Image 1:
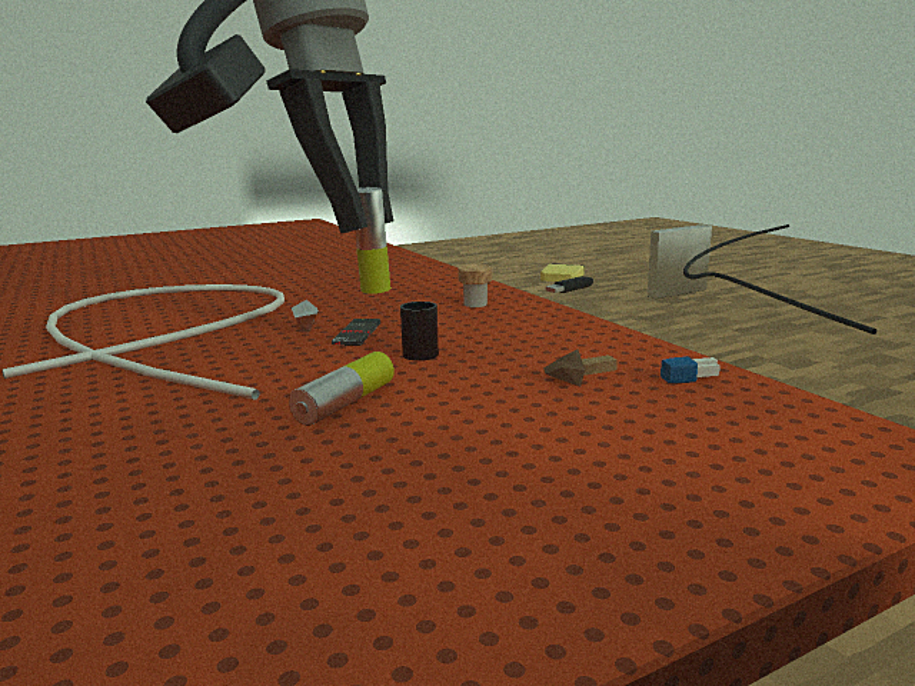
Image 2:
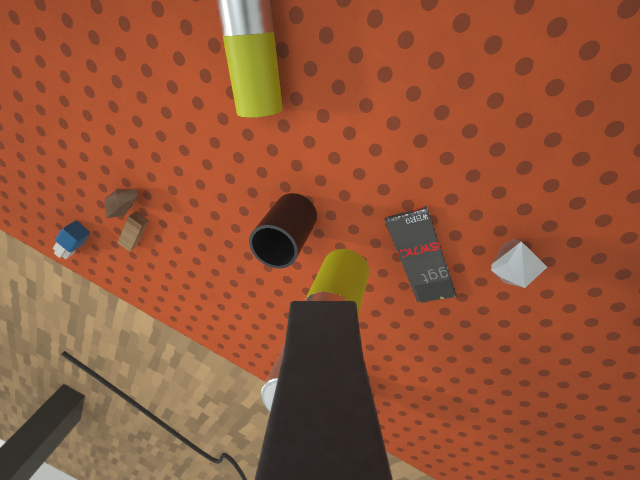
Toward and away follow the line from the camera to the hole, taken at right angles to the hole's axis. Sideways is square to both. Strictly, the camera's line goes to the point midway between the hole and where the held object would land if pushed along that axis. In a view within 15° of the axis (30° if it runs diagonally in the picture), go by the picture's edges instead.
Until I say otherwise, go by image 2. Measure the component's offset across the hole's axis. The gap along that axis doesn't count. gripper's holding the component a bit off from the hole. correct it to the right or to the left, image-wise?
to the left

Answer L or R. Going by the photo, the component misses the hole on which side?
R

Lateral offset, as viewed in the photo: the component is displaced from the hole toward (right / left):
Right

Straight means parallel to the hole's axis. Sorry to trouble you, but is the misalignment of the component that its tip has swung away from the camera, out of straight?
Yes
